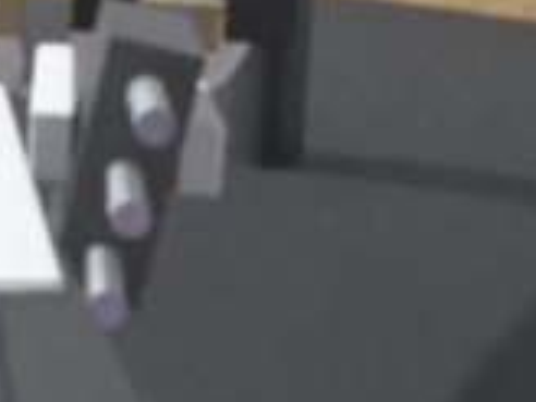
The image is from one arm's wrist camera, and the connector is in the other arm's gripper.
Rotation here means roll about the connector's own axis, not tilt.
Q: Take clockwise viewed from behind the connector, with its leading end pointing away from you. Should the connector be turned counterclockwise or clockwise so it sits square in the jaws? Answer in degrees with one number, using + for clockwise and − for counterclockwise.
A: 10
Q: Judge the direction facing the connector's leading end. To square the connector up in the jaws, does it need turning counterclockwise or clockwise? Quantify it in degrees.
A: Counterclockwise, 10 deg
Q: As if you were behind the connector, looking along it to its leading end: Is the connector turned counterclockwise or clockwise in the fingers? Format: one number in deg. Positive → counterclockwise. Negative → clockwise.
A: 10
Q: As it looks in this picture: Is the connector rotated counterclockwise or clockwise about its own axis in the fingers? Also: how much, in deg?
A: Clockwise, 10 deg
